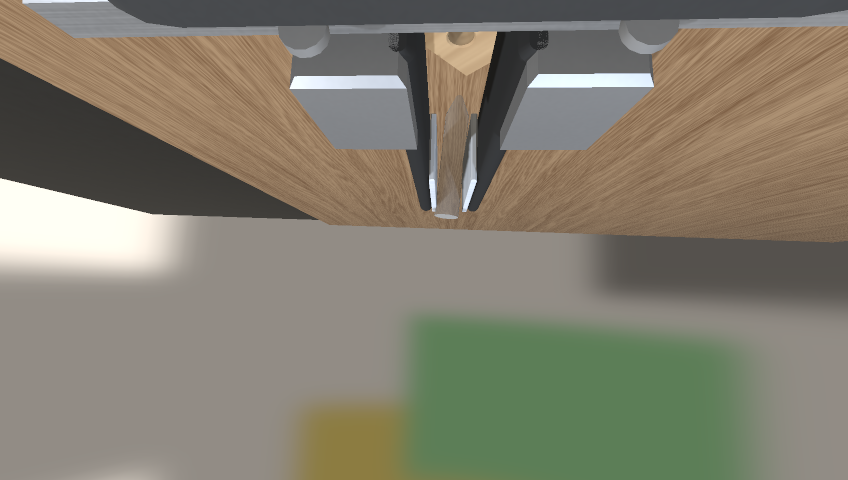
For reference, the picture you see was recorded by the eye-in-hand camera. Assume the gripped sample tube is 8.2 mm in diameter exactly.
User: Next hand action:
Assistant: Swing the gripped sample tube's tail end 4° right, pivoting on its tip. Shift the gripped sample tube 0.7 mm closer to the camera. Then slide it straight in.
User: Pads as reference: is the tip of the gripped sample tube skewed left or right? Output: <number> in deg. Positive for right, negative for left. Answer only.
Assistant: 5
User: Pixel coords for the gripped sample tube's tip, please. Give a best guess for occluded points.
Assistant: (459, 96)
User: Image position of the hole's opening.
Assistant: (461, 37)
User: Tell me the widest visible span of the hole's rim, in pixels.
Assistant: 26 px
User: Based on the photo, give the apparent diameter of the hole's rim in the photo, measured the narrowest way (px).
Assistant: 19 px
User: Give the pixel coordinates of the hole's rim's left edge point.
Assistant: (448, 37)
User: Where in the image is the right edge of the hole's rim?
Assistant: (474, 37)
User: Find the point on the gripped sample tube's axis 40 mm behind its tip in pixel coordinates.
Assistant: (447, 205)
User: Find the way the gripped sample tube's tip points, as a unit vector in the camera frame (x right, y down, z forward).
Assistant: [0.12, -0.99, 0.10]
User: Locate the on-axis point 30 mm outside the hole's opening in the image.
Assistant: (458, 115)
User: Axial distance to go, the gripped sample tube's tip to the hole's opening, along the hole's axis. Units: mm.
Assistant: 22.6 mm
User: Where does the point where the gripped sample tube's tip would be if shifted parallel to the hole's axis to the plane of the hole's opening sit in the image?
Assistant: (461, 38)
